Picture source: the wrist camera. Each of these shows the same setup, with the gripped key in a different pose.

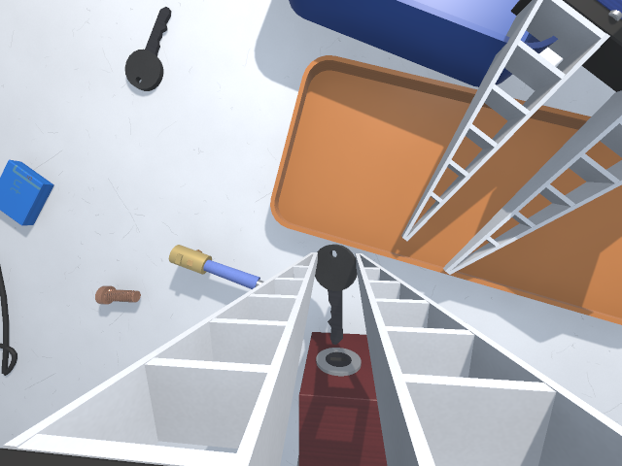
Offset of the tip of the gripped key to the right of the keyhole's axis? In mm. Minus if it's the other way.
-1.8
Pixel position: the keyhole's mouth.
(338, 359)

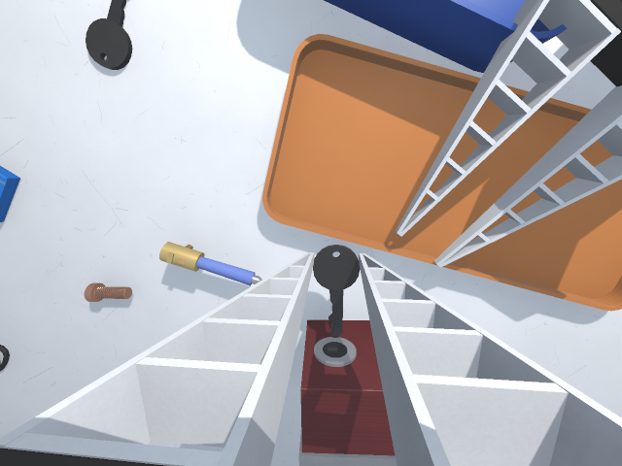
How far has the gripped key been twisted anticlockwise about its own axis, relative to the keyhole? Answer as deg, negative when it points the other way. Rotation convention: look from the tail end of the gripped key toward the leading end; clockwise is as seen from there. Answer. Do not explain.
0.0
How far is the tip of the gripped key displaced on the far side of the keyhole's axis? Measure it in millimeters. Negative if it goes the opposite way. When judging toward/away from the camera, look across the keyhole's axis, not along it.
0.3
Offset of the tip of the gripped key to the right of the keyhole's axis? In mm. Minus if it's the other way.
0.0
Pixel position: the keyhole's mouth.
(335, 349)

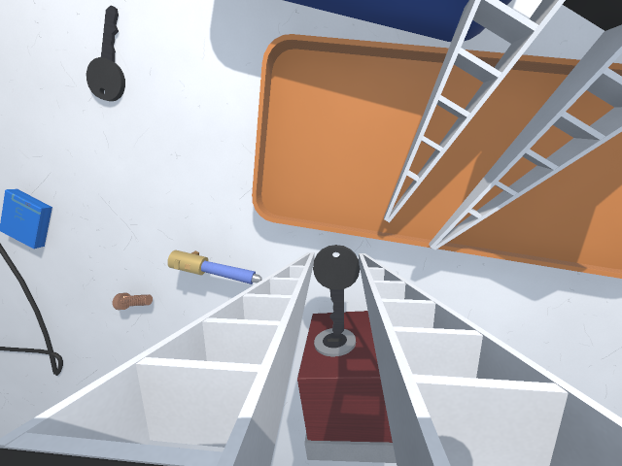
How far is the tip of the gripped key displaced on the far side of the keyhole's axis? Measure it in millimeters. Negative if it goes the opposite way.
-0.5
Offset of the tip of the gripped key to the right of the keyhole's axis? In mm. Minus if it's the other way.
1.7
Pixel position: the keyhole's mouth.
(334, 340)

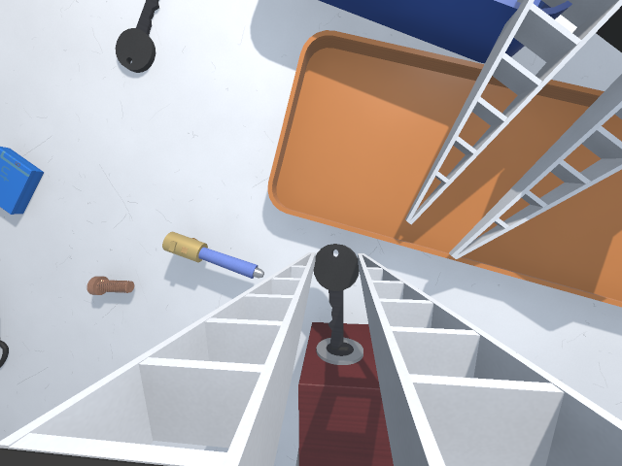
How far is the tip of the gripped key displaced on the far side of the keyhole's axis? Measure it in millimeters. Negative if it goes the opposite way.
-0.3
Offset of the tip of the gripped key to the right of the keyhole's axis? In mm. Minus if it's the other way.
-2.1
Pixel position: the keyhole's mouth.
(339, 348)
